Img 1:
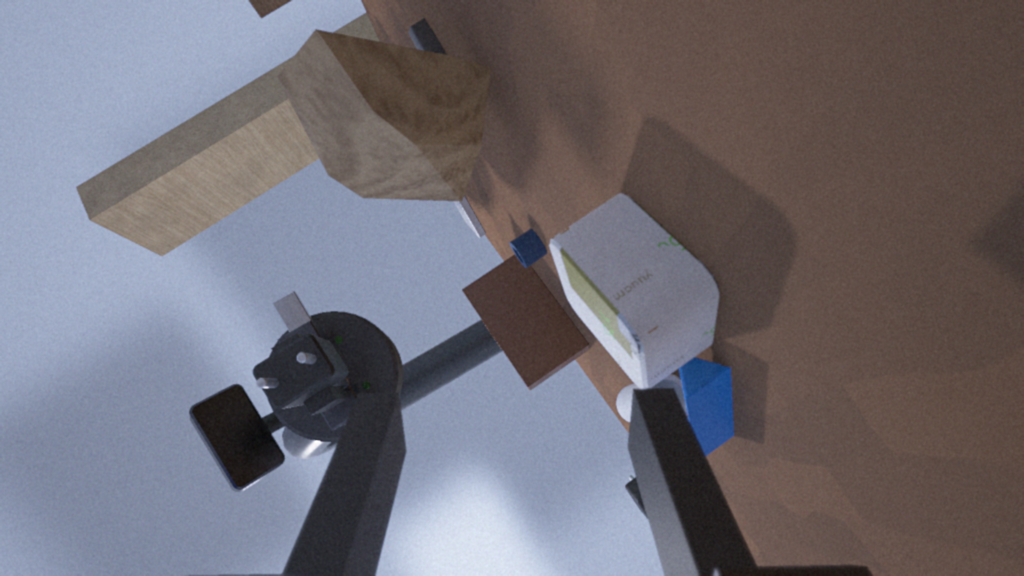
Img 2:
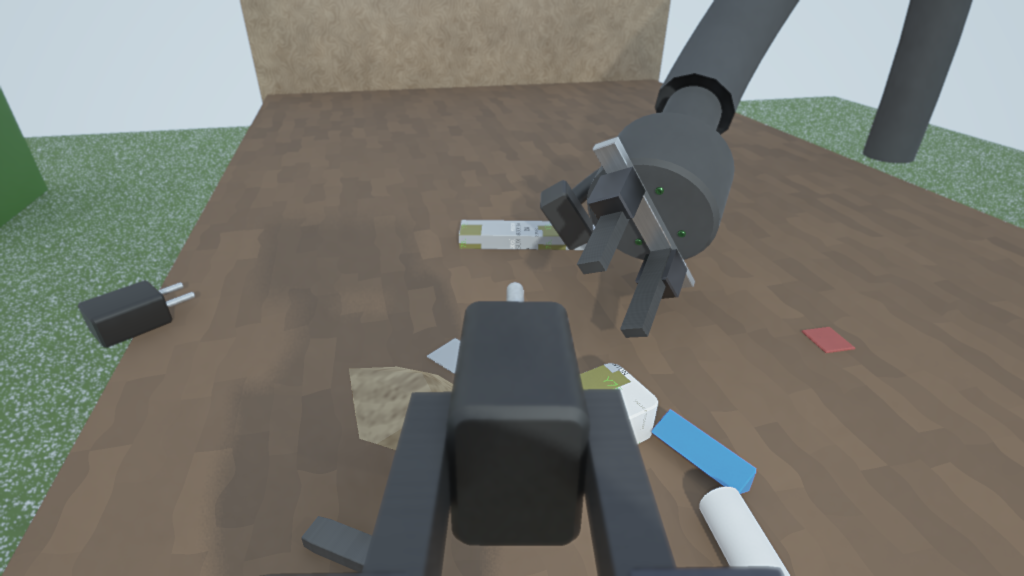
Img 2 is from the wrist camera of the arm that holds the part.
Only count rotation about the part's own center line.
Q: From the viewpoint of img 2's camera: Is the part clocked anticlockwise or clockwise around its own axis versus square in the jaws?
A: clockwise
